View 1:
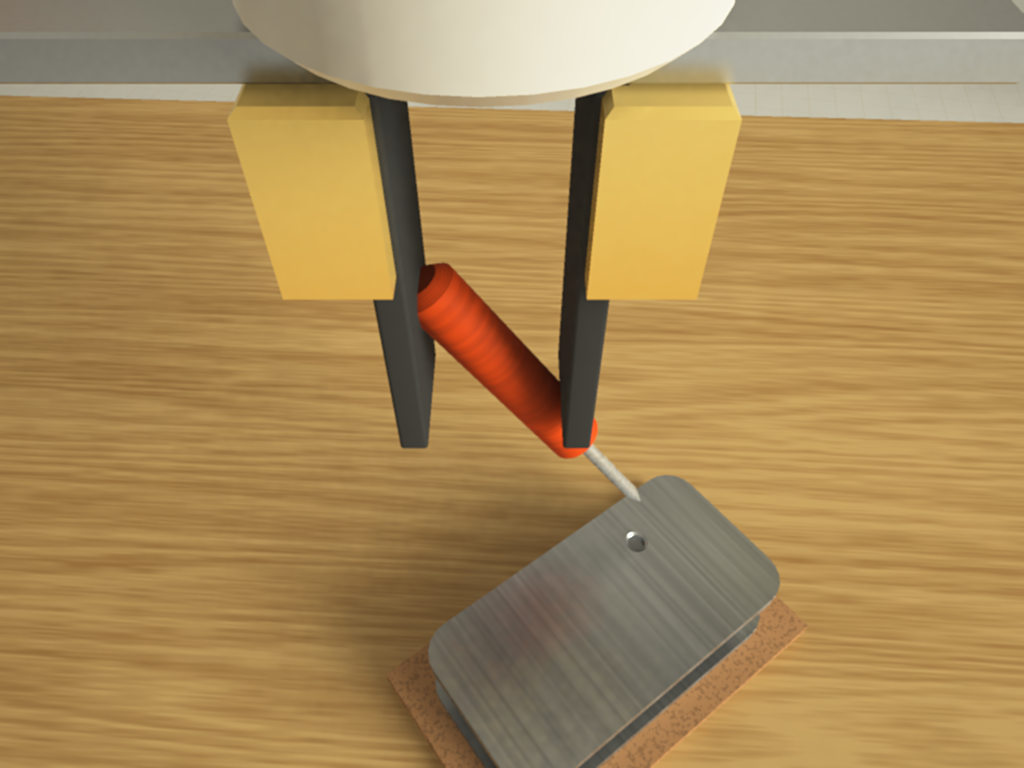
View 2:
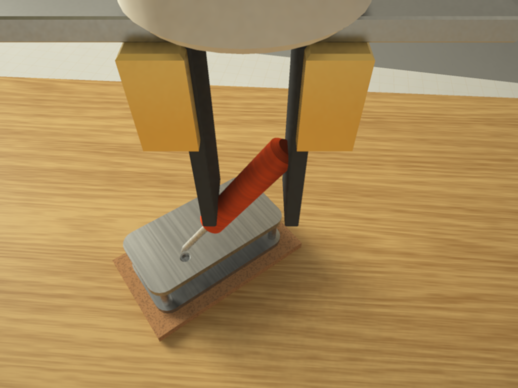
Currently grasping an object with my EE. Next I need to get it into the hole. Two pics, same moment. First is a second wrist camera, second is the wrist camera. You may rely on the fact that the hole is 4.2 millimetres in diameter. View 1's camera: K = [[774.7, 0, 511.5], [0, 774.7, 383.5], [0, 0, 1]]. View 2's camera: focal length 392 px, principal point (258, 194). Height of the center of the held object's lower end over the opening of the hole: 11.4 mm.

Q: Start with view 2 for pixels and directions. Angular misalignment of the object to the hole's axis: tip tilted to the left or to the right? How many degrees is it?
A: 31° left
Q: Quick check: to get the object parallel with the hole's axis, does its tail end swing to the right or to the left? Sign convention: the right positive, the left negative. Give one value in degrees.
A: -31
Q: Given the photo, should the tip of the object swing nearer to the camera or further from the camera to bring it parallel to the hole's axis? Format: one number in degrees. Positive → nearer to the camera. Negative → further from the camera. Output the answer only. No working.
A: +14
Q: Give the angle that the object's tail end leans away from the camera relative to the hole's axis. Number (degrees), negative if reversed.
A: -14
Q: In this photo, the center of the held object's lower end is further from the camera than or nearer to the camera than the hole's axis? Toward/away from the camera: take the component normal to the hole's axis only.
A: nearer
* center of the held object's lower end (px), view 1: (639, 500)
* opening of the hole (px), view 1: (636, 541)
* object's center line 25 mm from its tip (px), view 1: (585, 446)
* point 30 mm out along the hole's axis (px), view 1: (653, 471)
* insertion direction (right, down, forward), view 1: [0.01, 0.64, 0.77]
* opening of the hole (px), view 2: (185, 257)
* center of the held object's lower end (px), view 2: (181, 252)
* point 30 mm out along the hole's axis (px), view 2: (175, 220)
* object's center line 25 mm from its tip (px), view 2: (207, 226)
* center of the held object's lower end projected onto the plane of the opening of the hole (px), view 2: (184, 265)
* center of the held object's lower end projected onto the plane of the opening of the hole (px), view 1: (633, 525)
